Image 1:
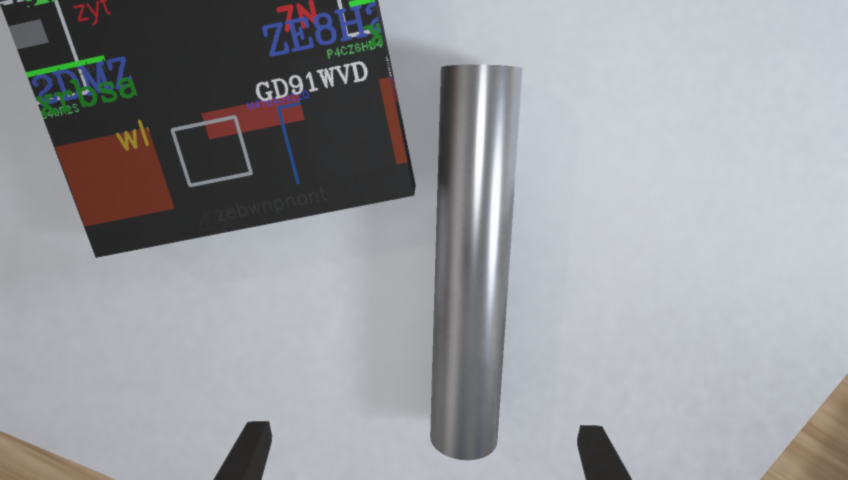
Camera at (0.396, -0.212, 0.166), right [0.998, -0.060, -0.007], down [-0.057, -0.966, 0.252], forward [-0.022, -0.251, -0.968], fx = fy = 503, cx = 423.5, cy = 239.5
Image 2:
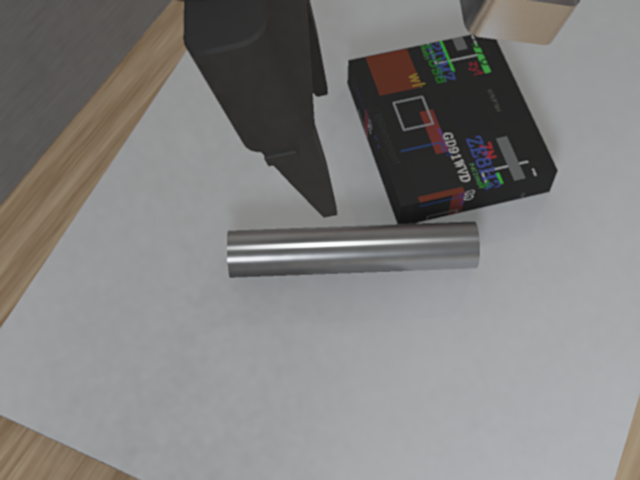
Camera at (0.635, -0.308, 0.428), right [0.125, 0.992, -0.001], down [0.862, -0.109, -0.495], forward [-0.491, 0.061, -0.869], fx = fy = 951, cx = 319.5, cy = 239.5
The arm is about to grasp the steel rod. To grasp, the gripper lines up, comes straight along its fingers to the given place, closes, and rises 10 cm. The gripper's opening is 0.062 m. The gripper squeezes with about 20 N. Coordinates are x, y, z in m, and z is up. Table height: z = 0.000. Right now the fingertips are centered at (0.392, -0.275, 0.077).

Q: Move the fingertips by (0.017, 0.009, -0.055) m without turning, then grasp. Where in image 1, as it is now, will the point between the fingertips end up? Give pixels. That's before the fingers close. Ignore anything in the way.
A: (479, 289)

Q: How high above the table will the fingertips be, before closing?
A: 0.022 m

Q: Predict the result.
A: It slips out of the fingers as they lift.
